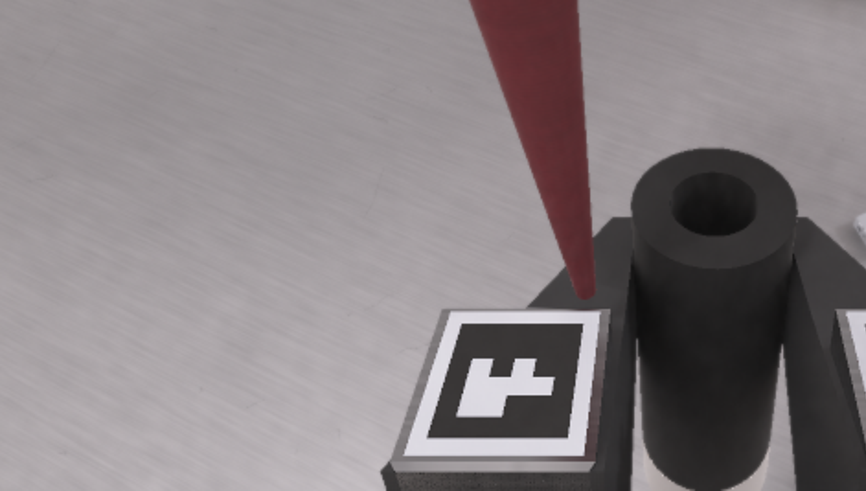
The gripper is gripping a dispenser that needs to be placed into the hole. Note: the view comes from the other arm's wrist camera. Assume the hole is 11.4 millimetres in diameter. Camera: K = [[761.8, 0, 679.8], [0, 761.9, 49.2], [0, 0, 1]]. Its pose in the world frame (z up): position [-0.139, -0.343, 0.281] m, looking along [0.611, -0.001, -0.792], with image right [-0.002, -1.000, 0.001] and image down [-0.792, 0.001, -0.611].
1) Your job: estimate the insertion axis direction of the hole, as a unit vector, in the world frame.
[-0.32, 0.00, -0.95]

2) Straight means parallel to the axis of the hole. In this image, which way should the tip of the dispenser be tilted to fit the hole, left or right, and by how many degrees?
Left, 4 degrees

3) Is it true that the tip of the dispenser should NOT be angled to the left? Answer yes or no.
no

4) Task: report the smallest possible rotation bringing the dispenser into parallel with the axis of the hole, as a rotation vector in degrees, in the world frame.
[4, 0, -1]

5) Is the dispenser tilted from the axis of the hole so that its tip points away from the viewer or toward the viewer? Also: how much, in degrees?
0 deg

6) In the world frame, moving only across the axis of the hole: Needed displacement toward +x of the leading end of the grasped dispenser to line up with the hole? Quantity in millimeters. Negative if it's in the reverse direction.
17.3

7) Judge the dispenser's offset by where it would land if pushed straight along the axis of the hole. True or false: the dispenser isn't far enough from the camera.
True

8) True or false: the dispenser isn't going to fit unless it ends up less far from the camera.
False

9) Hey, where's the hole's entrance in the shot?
[713, 202]

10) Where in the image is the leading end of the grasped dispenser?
[585, 291]

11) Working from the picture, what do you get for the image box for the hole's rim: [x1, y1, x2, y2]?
[669, 172, 758, 236]

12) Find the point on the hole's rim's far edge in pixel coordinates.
[710, 172]

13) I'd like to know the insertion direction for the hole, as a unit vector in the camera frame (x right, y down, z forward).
[0.00, 0.83, 0.56]

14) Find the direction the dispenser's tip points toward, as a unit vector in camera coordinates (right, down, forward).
[0.07, 0.83, 0.56]

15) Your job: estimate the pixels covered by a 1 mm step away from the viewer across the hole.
5.7

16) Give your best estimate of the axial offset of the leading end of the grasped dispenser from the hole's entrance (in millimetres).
5.5 mm

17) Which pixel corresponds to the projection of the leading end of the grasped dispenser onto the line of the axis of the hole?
[715, 170]

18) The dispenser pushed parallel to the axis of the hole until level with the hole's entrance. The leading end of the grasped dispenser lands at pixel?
[589, 324]

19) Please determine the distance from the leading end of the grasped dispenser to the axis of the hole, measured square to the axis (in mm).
23.1 mm
